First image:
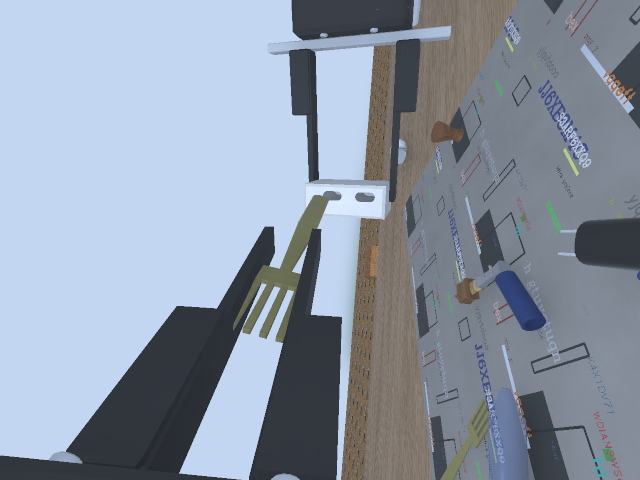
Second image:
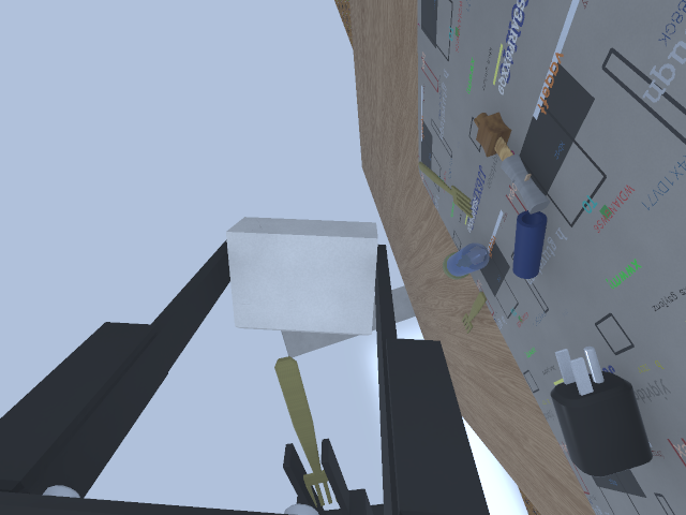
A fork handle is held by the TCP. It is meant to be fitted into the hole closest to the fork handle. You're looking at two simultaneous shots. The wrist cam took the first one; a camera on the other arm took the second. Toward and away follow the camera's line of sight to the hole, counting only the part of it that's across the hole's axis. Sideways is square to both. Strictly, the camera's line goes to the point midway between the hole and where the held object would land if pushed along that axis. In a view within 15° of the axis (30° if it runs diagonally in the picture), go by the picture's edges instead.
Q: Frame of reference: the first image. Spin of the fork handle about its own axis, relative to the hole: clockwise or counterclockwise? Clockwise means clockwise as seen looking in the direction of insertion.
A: clockwise
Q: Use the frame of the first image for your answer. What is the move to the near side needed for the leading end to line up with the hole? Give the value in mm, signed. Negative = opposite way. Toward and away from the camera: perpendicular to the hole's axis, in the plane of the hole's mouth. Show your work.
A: The first image: leading end at (321, 197), hole at (332, 195)
The second image: leading end at (284, 359), hole at (288, 323)
Let g be the gap along the axis, d the offset away from the first image's camera, and s the offset downward in the first image
s ≈ -2.2 mm
In the first image it looks 7.0 mm out along the axis: 0.29 g + 0.96 d + 0.01 s = 7.0
In the second image it looks 16.8 mm out along the axis: 0.85 g - 0.32 d - 0.41 s = 16.8
Solving: g = 19.3 mm, d = 1.5 mm
Answer: 1.5
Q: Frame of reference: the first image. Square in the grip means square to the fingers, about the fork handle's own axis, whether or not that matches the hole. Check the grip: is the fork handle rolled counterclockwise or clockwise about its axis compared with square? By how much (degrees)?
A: clockwise, 10°
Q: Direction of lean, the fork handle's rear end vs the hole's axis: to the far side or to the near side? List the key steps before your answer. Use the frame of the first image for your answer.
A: Leading end at (321, 197)
50 mm back along its center line: (307, 224)
If it were straight, that would be at (294, 208)
The difference has a component of 4.5 px to the near side
At about 1.67 px/mm, that's 4.5 / 1.67 = 2.7 mm
Its rear end leans asin(2.7 / 50) = 3° that way, so its leading end points to the far side
Answer: near side
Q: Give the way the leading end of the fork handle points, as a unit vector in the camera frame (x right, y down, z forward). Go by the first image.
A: [0.15, -0.42, 0.89]
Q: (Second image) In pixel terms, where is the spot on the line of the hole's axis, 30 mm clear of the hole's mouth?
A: (289, 375)
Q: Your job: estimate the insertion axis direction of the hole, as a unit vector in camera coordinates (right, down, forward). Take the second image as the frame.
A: [0.03, -0.93, -0.36]
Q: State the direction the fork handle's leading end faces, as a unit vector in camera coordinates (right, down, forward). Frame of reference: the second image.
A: [-0.13, -0.85, -0.51]
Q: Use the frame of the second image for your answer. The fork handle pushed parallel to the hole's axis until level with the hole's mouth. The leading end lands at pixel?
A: (282, 324)
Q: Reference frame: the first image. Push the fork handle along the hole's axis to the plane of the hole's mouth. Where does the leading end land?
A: (329, 193)
